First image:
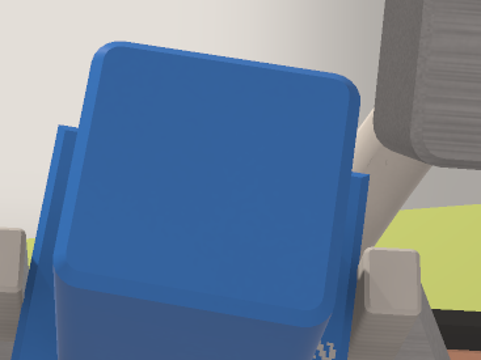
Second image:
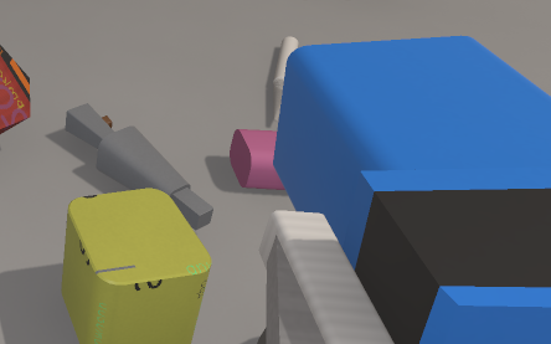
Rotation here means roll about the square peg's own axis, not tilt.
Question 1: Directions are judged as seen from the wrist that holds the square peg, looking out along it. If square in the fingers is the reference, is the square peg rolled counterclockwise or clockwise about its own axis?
counterclockwise

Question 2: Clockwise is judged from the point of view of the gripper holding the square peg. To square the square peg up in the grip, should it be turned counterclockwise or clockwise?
clockwise

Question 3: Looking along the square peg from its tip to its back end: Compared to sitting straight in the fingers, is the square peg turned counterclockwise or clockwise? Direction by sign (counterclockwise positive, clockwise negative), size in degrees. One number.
-7
